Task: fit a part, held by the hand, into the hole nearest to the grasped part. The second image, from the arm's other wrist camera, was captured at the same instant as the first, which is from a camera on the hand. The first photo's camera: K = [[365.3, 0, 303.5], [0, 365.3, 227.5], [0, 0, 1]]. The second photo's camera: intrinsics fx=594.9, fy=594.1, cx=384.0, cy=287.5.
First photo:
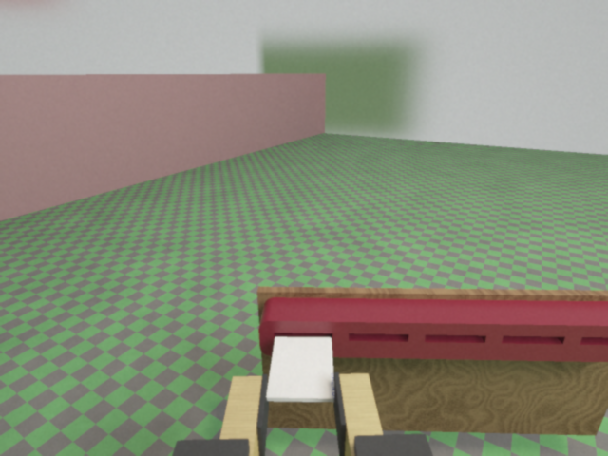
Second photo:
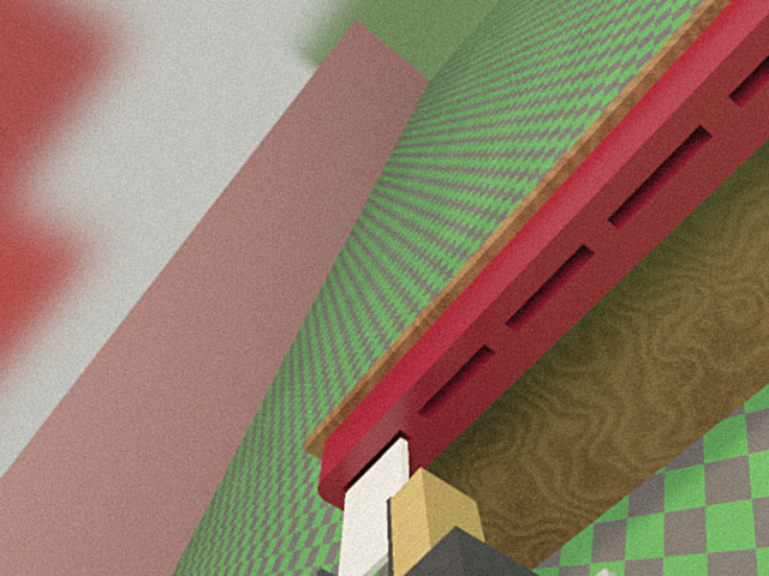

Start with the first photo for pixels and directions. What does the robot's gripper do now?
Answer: It's lined up and straight, so guide it straight in.
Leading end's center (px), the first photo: (303, 339)
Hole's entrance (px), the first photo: (303, 336)
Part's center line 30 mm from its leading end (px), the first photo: (300, 395)
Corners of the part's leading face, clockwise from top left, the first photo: (275, 337), (331, 337), (330, 341), (275, 340)
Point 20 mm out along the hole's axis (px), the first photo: (301, 370)
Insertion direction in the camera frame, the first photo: [0.04, -0.39, 0.92]
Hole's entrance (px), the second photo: (375, 463)
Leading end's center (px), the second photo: (375, 468)
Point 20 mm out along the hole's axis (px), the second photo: (373, 521)
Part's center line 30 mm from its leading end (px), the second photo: (373, 562)
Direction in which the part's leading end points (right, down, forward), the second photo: [0.01, -0.42, 0.91]
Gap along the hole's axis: 2 mm
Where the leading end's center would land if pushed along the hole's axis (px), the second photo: (376, 463)
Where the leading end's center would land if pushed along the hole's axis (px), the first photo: (303, 336)
